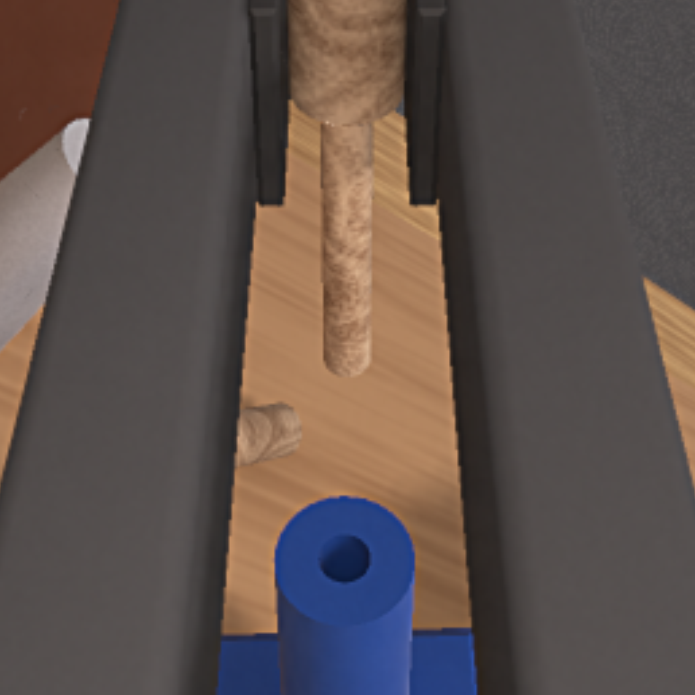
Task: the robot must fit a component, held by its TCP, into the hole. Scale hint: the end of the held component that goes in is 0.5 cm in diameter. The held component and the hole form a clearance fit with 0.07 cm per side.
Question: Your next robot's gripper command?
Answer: It's lined up and straight, so slide it straight in.
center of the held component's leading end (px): (346, 358)
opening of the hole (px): (344, 558)
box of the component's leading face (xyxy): [323, 340, 370, 377]
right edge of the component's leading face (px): (370, 358)
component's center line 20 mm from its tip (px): (346, 223)
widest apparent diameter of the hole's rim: 52 px
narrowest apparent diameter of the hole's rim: 48 px
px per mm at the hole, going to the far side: 7.5
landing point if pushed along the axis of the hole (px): (346, 555)
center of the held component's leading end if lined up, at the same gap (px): (344, 361)
